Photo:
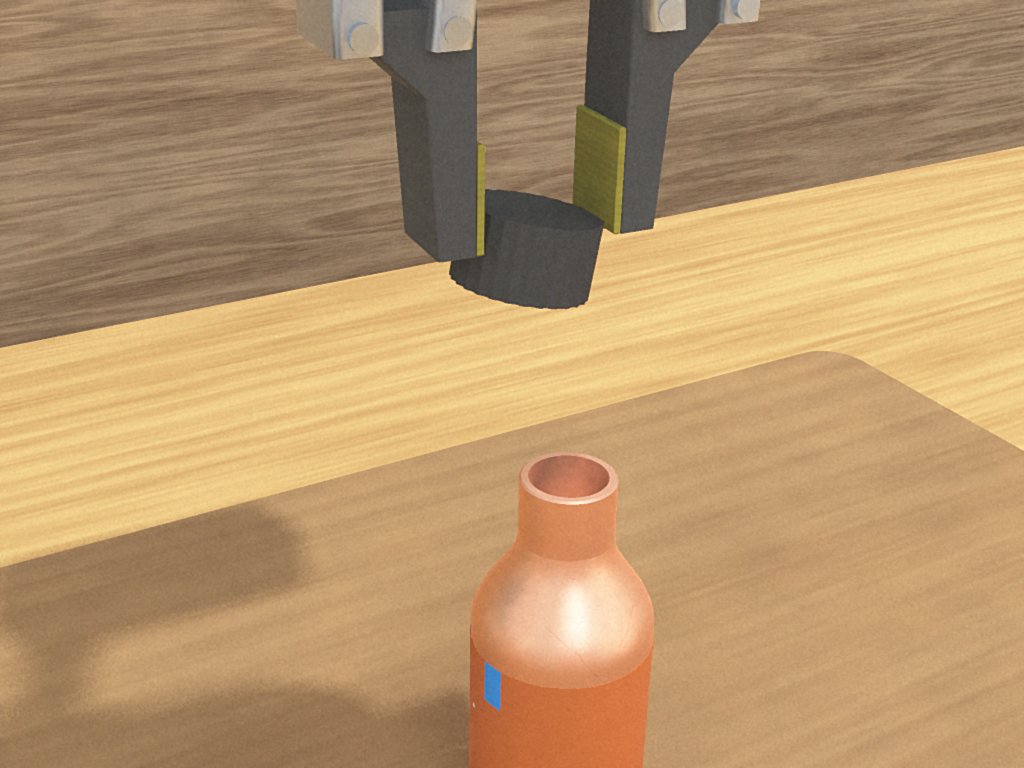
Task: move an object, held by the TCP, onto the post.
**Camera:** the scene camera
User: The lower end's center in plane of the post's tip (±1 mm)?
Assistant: No

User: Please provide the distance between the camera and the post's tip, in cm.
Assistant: 26.1 cm

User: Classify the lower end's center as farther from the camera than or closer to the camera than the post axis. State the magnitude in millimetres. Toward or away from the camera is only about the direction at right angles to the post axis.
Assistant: 0.5 mm farther

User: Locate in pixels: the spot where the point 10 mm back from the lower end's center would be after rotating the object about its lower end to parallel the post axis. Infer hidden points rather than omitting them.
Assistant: [520, 232]

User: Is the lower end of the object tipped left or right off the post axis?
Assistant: Left

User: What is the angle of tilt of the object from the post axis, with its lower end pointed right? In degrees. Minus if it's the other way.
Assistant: -9

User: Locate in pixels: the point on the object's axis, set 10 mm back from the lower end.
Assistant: [529, 231]

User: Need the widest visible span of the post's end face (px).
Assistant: 99

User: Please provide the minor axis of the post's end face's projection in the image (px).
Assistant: 51

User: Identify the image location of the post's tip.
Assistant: [568, 476]

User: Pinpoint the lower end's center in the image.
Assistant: [518, 285]

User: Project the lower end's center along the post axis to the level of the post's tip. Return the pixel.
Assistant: [514, 472]

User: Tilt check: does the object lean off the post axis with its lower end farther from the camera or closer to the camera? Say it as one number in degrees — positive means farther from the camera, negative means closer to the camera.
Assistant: -7

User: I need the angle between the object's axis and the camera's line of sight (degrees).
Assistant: 74

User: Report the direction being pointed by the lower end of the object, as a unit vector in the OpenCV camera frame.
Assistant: [-0.18, 0.92, 0.34]

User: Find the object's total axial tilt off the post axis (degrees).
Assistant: 12
